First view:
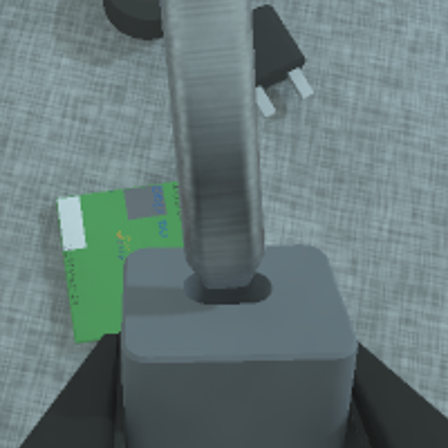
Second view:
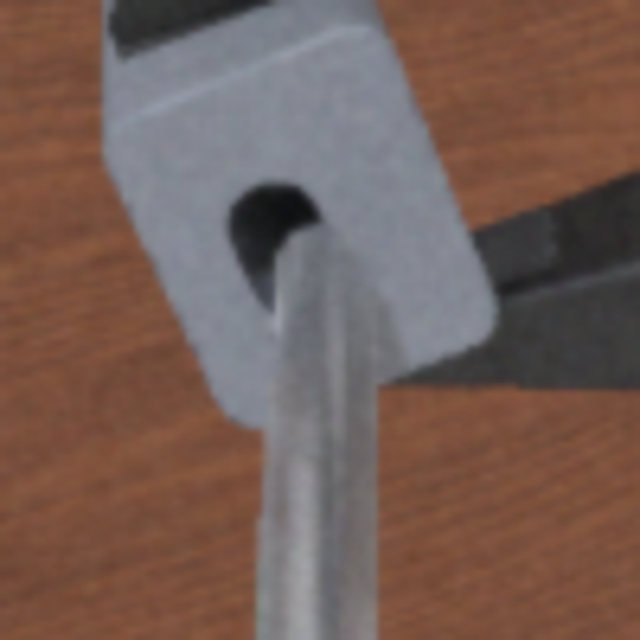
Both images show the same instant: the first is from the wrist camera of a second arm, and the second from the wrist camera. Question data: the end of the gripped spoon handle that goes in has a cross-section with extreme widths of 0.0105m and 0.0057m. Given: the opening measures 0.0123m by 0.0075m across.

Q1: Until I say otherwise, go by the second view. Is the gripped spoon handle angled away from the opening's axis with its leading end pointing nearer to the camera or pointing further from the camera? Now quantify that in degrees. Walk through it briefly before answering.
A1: If it were straight, the gripped spoon handle would be seen about 24° from end-on
It's seen about 31° from end-on
Its back end leans 31 - 24 = 7° further from the camera, so its leading end points nearer to the camera
=> nearer, 7 deg
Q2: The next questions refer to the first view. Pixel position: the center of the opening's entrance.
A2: (227,286)
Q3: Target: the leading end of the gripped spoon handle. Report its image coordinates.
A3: (226,281)
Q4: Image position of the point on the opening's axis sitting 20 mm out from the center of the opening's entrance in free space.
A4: (231,158)
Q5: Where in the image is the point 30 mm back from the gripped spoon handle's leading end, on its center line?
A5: (209,57)
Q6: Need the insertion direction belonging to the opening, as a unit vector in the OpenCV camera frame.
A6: [0.02, 0.88, 0.47]
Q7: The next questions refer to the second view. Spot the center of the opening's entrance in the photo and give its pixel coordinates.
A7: (285,250)
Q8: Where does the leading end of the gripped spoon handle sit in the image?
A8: (329,257)
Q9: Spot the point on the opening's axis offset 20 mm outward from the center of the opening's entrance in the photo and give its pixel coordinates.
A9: (308,363)
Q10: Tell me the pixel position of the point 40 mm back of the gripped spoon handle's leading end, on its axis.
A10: (317,592)
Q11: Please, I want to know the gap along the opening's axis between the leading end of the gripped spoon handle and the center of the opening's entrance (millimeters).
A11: 3.3 mm
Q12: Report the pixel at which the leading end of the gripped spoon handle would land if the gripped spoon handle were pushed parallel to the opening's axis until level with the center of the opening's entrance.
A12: (325,240)
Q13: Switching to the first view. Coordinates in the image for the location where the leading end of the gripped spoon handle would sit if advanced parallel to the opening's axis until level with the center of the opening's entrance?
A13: (226,301)
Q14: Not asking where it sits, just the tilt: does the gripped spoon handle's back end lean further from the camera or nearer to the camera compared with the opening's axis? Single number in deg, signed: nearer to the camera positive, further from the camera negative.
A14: -8
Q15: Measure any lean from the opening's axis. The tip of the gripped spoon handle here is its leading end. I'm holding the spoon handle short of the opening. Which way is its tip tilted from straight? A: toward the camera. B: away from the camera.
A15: A
